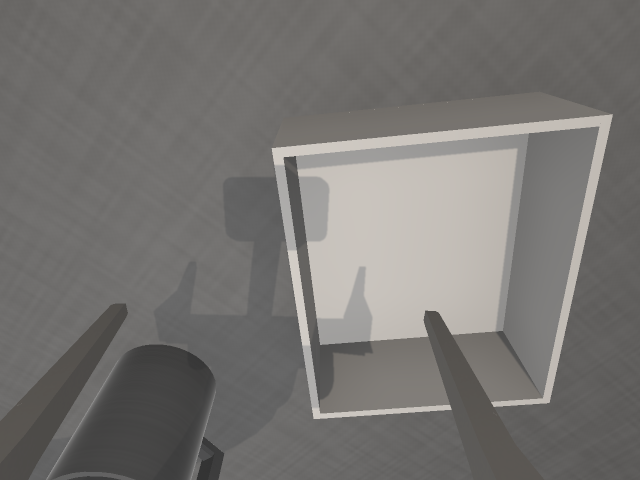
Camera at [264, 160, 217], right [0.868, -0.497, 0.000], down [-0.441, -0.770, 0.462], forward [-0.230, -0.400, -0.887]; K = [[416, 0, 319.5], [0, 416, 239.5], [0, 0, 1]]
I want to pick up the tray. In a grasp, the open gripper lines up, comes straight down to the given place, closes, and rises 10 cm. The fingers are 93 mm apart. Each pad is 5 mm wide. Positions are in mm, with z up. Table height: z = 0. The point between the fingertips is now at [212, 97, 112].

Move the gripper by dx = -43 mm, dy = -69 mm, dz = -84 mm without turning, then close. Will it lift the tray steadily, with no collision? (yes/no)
yes

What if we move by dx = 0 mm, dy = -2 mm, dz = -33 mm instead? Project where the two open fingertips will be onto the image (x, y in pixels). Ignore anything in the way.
[165, 259] and [407, 265]

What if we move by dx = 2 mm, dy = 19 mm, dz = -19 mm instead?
[115, 230] and [395, 237]

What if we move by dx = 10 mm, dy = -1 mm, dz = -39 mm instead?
[188, 239] and [426, 245]

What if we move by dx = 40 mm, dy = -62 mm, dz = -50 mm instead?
[332, 302] and [535, 306]

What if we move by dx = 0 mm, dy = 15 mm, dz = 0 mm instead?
[92, 273] and [404, 280]

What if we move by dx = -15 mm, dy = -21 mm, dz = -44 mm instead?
[175, 294] and [389, 299]

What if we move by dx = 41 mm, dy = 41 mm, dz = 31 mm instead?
[77, 163] and [580, 177]

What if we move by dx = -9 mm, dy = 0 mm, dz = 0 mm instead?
[105, 319] and [398, 326]
